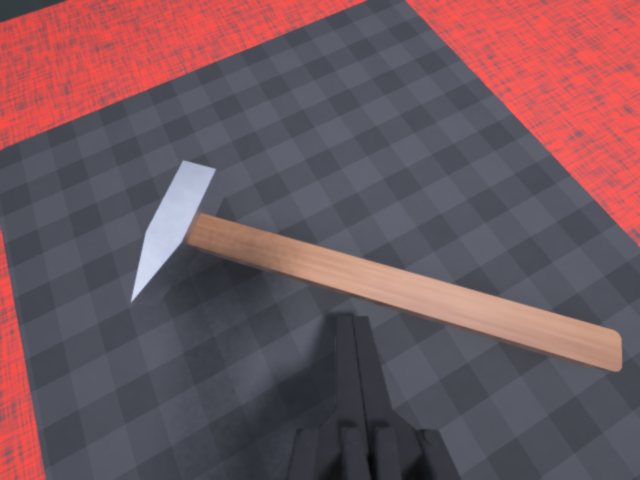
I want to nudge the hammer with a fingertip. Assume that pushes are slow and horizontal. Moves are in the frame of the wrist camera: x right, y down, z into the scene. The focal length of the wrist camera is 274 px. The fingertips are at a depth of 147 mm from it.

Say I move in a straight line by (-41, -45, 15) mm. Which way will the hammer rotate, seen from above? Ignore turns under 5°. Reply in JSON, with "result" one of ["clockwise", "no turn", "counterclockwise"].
{"result": "counterclockwise"}

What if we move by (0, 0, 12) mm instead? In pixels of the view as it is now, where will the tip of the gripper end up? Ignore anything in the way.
(349, 323)
